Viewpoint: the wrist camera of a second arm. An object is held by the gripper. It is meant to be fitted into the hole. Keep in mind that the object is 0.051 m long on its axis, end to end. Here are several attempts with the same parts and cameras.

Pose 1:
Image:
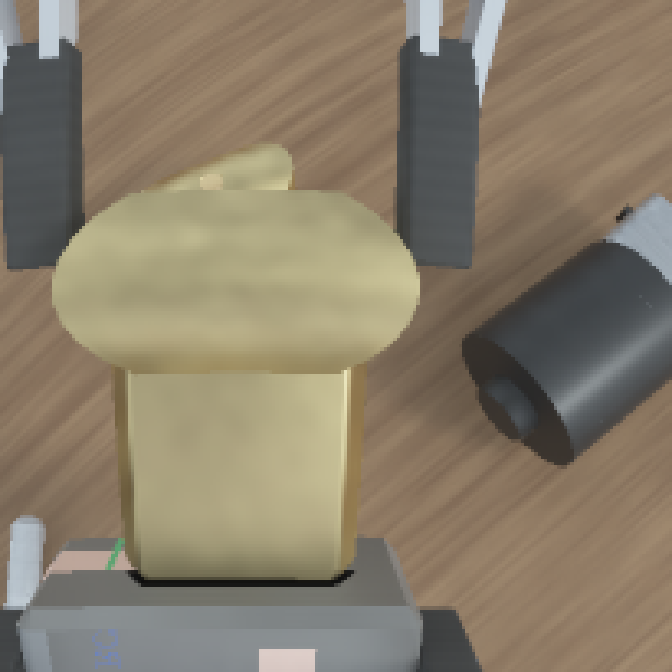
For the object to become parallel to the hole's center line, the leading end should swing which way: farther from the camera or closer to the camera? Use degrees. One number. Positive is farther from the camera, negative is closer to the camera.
-1

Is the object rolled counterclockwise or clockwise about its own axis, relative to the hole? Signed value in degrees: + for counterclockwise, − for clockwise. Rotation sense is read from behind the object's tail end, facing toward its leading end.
0

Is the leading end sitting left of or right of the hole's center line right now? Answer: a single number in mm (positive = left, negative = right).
0.0

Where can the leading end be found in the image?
(239, 571)

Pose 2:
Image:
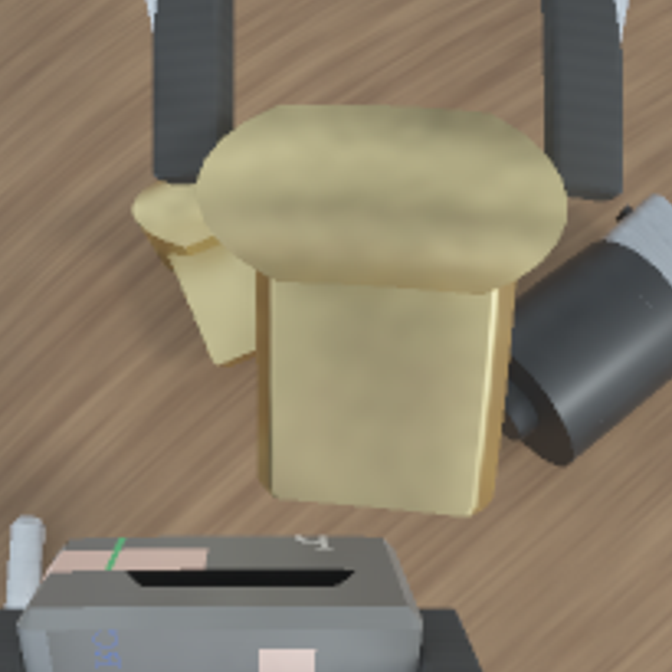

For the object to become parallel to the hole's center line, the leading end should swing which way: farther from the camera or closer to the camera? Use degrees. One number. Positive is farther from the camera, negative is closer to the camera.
-1

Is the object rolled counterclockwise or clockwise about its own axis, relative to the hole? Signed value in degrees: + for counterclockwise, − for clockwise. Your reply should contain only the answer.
-12

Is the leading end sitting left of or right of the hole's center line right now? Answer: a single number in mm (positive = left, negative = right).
-18.0

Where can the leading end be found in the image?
(372, 500)

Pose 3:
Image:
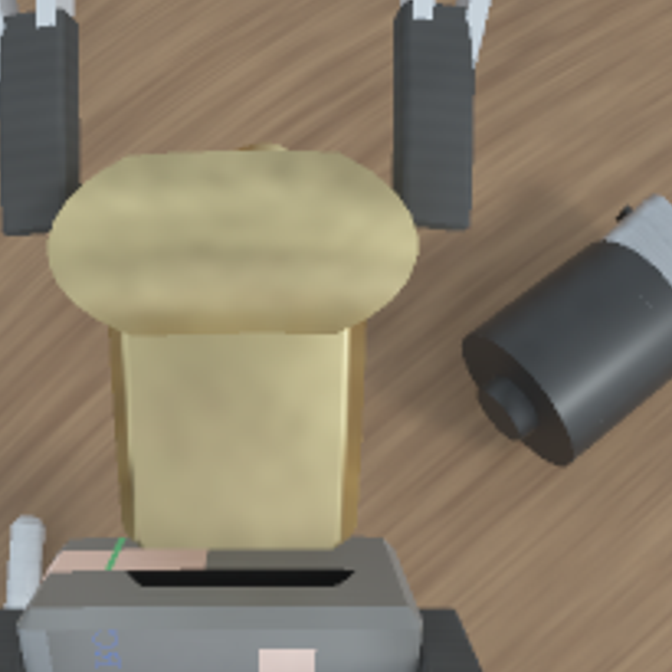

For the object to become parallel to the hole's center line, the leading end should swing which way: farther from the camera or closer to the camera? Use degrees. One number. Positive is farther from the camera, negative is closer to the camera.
0

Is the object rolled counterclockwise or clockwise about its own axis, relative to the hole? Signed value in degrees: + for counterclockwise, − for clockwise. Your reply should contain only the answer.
0

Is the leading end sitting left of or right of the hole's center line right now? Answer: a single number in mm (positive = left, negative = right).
0.0

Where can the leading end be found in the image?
(238, 541)

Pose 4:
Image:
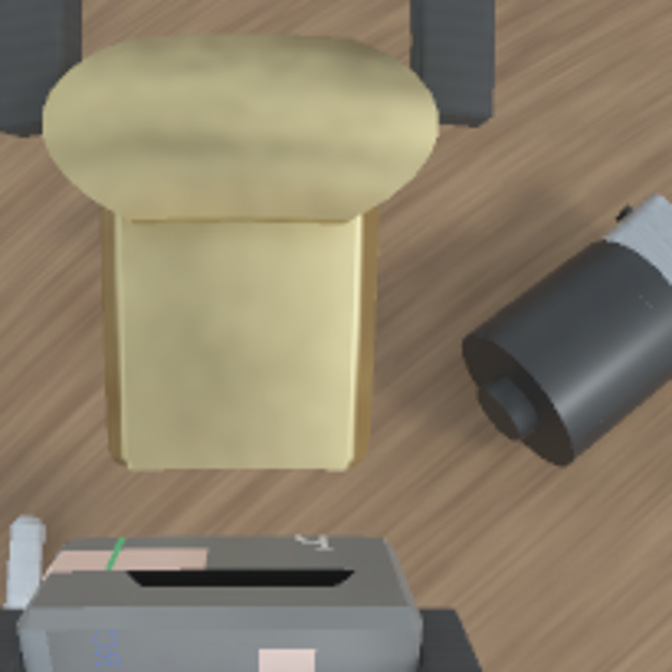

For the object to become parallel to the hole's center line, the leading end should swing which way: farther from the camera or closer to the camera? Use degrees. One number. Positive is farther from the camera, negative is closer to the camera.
+3

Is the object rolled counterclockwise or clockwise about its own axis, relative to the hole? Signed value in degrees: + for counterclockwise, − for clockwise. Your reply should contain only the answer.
+1

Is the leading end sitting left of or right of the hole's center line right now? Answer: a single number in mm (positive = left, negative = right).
-0.1

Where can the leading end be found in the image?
(238, 463)

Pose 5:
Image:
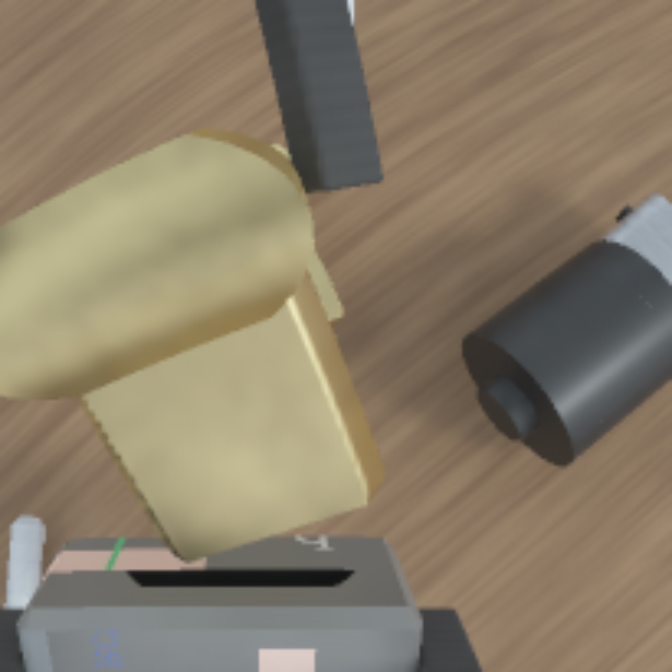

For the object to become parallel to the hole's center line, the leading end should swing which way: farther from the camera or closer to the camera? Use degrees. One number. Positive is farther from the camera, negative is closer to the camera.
-11

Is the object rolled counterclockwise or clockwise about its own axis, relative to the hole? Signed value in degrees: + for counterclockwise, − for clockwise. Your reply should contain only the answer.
-3

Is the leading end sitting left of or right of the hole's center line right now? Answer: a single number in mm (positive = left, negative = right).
-4.8

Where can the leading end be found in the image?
(274, 524)

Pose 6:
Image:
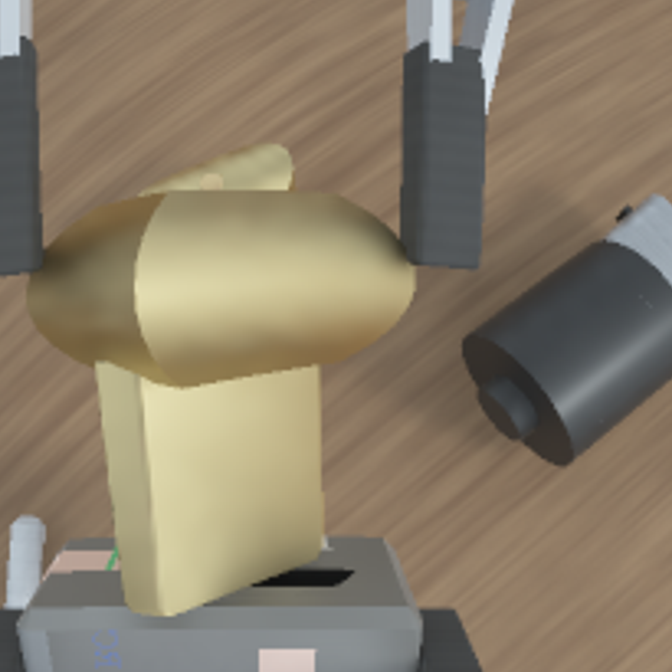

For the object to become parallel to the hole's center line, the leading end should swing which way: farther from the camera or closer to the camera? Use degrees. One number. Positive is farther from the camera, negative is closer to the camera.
0

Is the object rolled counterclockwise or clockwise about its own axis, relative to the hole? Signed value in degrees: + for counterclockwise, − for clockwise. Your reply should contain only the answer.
+39

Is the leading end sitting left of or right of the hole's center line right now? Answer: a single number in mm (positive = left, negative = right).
+0.2

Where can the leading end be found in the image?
(237, 580)
